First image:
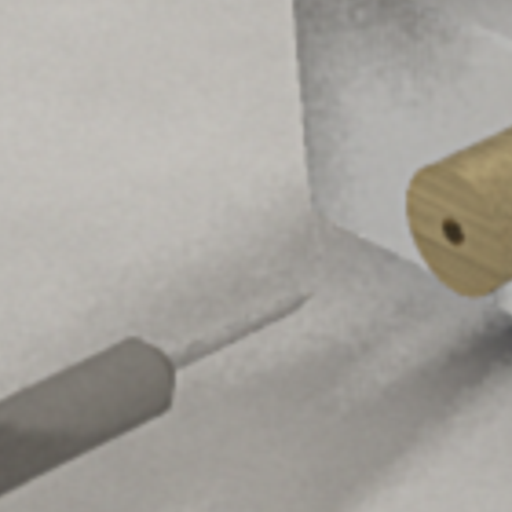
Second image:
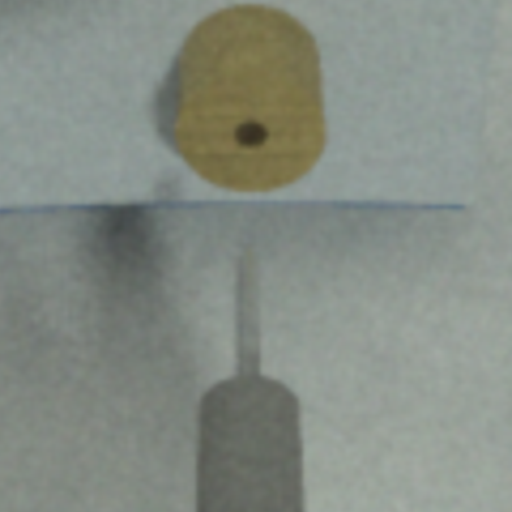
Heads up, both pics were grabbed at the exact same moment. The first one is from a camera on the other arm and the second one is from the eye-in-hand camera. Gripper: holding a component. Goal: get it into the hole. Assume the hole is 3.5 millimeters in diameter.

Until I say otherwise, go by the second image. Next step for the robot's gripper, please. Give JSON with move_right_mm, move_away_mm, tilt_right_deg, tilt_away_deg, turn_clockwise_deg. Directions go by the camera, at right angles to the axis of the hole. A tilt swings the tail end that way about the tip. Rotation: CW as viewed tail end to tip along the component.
{"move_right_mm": 0.4, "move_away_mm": 0.5, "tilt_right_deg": 0, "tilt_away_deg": 0, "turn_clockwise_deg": 0}
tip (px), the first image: [312, 293]
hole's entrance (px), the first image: [452, 231]
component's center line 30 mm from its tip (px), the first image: [77, 409]
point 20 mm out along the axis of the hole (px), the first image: [310, 301]
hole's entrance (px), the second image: [250, 134]
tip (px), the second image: [247, 246]
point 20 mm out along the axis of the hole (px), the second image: [252, 255]
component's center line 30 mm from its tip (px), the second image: [250, 488]
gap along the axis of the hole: 19.3 mm
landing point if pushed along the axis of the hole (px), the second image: [246, 130]
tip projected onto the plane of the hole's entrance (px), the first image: [450, 226]
